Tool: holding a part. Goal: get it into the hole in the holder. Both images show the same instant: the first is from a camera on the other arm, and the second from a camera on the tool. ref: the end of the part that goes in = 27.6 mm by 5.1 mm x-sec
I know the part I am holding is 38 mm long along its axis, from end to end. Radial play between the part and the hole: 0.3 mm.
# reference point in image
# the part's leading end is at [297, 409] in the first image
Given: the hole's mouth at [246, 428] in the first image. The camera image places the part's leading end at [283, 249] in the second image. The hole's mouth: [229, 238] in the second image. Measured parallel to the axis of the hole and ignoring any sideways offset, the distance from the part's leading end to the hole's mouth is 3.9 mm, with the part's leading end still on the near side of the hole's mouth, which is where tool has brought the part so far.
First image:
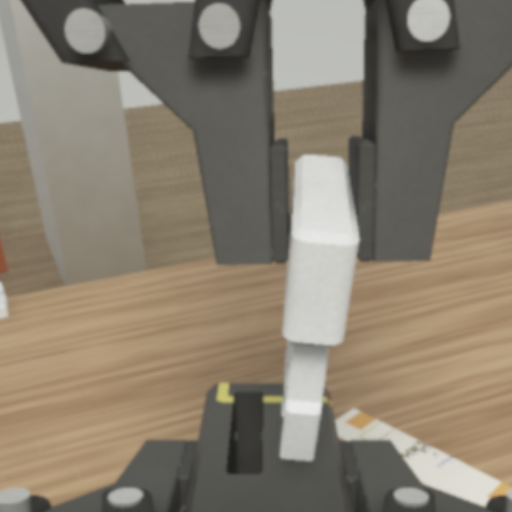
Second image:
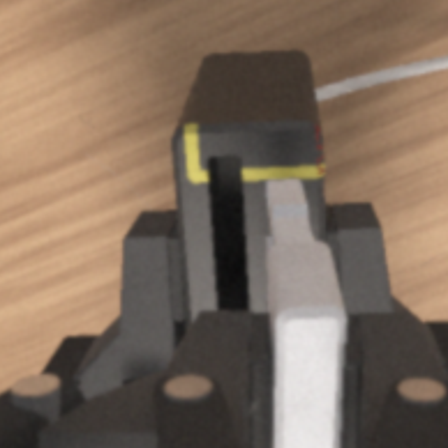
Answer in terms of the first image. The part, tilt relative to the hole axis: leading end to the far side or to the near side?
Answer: Far side

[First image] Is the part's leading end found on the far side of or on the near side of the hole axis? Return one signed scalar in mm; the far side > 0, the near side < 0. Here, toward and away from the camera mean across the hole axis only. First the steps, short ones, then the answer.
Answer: The first image: leading end at [297, 409], hole at [246, 428]
The second image: leading end at [283, 249], hole at [229, 238]
Let g be the gap along the axis, d the offset away from the first image's camera, and s the offset to the right in the first image
s ≈ 8.6 mm
In the first image it looks 3.0 mm out along the axis: 0.87 g + 0.49 d - 0.02 s = 3.0
In the second image it looks 0.6 mm out along the axis: 0.38 g - 0.91 d - 0.16 s = 0.6
Solving: g = 3.9 mm, d = -0.5 mm
So: -0.5

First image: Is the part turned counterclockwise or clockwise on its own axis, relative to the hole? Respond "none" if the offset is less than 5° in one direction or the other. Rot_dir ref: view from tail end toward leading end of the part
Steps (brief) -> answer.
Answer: Across its leading end, its midline runs from [282, 408] to [313, 411]
Matched to the hole, that would run from [282, 408] to [313, 410]
So it's rolled about 2° clockwise
So: none

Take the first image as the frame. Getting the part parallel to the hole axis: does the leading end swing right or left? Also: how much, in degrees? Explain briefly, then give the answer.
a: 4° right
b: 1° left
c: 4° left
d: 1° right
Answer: Leading end at [297, 409]
30 mm back along its center line: [317, 245]
If it were straight, that would be at [301, 233]
The difference has a component of 14.9 px right
At about 6.81 px/mm, that's 14.9 / 6.81 = 2.2 mm
Its tail end leans asin(2.2 / 30) = 4° that way, so its leading end points left
So: a
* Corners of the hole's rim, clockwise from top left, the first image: [233, 391], [263, 391], [262, 474], [225, 474]
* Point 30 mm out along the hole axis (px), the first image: [244, 257]
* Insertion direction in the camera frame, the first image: [0.00, 0.91, 0.40]
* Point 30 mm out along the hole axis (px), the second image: [217, 325]
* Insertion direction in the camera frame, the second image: [-0.02, -0.34, 0.94]
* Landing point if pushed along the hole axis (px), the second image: [282, 239]
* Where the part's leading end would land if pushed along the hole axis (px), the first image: [297, 430]

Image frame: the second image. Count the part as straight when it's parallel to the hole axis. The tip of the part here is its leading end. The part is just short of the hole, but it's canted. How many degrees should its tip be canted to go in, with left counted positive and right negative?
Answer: -5°

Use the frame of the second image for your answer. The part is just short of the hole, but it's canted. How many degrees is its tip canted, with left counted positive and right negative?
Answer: +5°
